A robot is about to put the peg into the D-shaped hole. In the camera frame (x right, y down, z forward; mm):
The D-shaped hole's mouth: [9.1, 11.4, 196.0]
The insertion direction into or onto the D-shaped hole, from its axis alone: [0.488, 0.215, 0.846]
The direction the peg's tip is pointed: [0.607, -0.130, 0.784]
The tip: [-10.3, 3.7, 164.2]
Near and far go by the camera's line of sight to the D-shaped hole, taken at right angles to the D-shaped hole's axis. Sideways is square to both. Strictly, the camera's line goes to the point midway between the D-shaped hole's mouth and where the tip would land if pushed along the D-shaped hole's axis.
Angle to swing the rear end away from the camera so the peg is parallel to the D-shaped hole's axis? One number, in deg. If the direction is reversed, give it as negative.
-2
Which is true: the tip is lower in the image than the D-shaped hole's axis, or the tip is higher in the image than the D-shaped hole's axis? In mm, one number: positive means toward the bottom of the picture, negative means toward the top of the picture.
1
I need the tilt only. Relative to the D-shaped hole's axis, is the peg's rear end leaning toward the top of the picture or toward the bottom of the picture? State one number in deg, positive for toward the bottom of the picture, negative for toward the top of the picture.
21
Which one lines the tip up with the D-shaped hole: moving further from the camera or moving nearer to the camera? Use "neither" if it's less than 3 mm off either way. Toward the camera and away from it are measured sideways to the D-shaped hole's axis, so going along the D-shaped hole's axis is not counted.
neither
